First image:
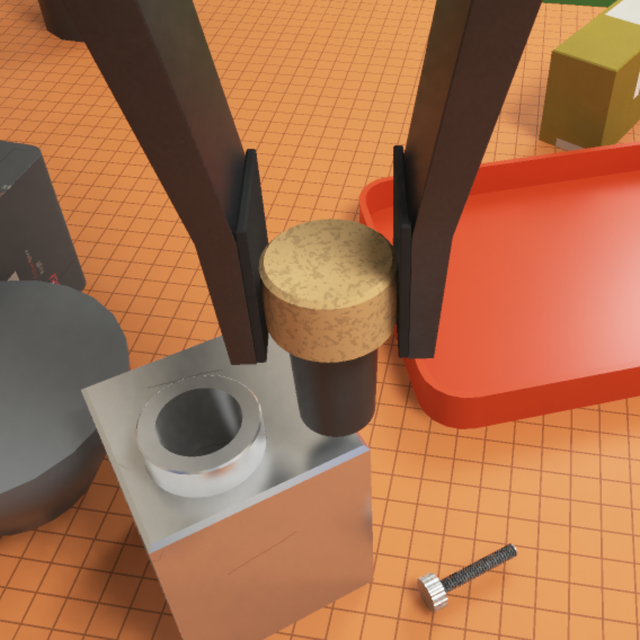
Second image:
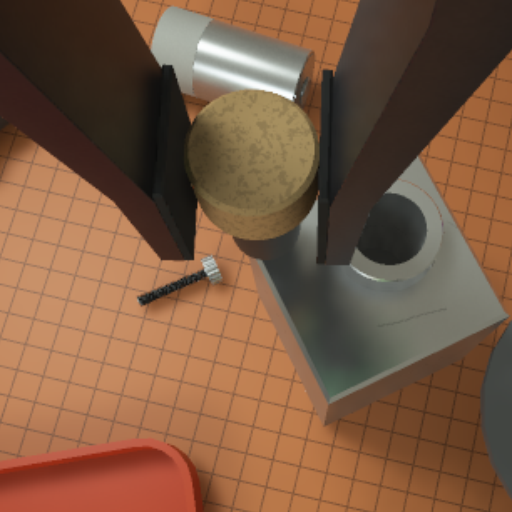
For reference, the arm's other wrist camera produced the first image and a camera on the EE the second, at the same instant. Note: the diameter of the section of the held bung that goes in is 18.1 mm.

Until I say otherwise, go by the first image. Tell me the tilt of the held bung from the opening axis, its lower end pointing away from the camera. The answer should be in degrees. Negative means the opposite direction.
-1

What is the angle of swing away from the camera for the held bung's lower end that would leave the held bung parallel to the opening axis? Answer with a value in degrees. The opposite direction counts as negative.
1

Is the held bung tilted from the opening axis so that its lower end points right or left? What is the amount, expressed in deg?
0°
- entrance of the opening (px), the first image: [199, 421]
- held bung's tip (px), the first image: [337, 406]
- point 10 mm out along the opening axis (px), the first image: [191, 391]
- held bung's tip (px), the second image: [265, 227]
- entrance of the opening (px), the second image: [388, 228]
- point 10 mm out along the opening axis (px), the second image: [393, 213]
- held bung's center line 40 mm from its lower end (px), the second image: [252, 153]
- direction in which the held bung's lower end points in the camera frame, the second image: [-0.01, 0.18, 0.98]
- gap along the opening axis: 1.8 mm
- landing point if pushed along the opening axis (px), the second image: [266, 230]
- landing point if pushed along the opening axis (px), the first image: [337, 411]

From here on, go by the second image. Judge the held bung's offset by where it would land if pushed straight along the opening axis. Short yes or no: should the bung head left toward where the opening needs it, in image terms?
No

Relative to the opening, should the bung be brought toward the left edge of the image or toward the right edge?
It should be brought toward the right edge.
